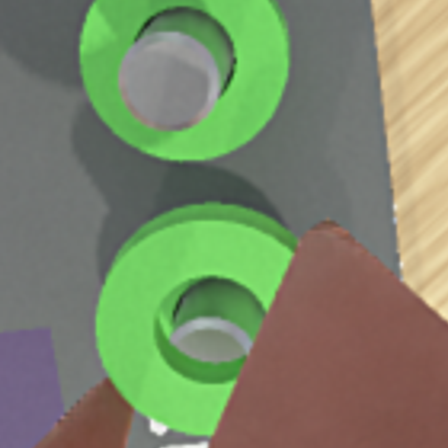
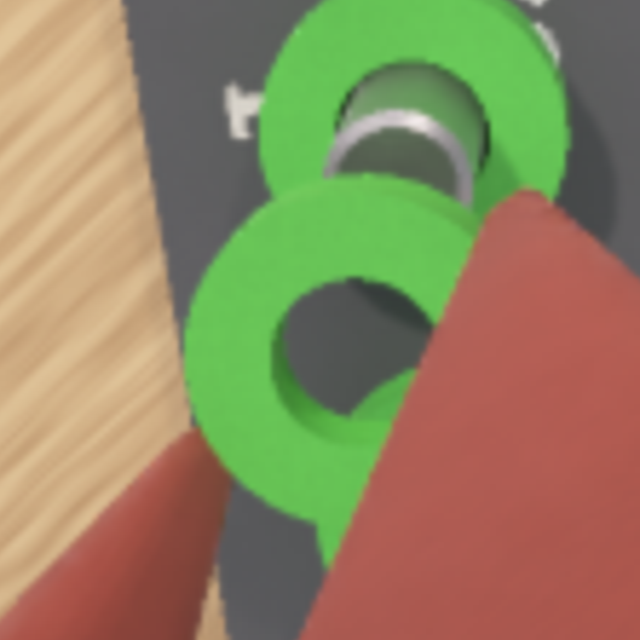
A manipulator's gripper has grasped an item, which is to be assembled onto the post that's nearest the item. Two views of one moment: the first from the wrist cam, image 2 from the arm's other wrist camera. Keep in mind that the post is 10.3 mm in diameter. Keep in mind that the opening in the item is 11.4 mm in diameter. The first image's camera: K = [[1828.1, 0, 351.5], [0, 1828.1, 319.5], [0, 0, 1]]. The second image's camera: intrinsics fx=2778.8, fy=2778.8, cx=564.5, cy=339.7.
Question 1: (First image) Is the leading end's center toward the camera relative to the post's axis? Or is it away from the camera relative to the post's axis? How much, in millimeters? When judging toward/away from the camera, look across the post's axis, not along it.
Toward, 8.6 mm

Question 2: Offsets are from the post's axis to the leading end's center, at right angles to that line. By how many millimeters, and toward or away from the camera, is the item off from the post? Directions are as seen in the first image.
8.6 mm toward the camera.

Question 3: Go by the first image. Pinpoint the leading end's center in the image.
[215, 310]

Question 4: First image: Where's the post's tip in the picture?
[209, 366]

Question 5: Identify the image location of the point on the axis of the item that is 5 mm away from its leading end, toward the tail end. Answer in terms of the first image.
[212, 327]

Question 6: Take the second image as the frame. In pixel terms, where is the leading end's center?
[368, 339]

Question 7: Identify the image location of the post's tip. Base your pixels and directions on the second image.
[396, 187]

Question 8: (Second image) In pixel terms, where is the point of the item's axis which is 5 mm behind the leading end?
[359, 359]

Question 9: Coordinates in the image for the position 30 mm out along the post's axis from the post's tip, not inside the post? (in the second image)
[355, 318]

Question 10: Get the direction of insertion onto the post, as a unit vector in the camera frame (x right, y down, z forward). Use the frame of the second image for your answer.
[0.02, -0.31, 0.95]

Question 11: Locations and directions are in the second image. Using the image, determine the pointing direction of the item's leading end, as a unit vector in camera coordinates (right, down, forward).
[0.06, -0.26, 0.96]

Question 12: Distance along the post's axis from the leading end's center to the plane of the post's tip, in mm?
7.2 mm

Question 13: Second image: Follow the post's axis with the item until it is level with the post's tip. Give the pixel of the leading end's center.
[378, 307]

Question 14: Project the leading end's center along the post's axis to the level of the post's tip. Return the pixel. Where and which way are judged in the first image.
[221, 289]
